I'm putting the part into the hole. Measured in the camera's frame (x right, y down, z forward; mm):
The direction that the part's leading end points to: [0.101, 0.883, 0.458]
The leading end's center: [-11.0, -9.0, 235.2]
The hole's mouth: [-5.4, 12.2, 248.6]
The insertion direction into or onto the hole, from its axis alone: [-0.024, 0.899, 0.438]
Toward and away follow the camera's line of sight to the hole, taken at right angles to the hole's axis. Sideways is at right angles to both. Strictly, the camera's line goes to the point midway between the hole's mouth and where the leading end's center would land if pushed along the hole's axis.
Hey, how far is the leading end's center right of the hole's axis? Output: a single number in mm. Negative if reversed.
-6.3
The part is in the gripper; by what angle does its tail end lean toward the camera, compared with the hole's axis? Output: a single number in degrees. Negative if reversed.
+1.3
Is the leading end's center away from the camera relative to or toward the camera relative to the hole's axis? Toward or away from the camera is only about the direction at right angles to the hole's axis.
toward
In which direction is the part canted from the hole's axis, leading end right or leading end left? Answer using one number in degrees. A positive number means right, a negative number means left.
+7.2
